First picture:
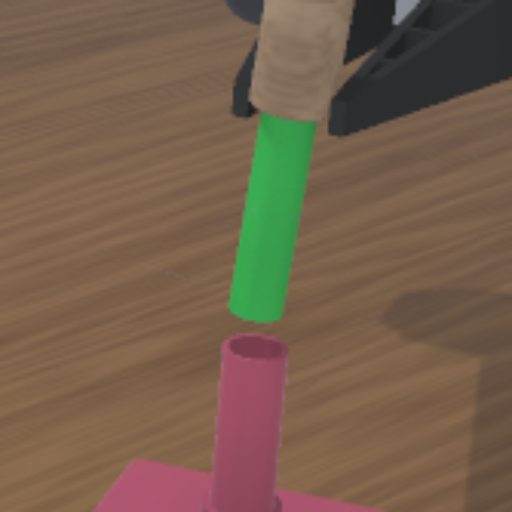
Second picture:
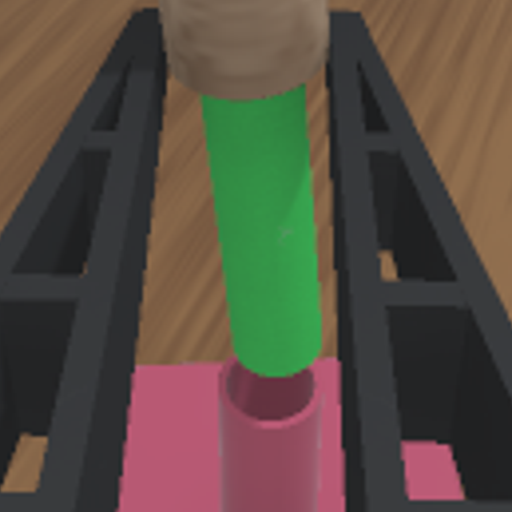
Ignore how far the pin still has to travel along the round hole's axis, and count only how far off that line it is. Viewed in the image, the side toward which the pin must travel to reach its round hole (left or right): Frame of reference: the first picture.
Right
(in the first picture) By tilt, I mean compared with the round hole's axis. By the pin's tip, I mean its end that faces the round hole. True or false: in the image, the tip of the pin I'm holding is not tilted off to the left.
False
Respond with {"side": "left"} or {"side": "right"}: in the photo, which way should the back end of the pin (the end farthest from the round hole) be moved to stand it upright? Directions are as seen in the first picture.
{"side": "left"}
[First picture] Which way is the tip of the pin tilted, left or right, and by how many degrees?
Left, 4 degrees
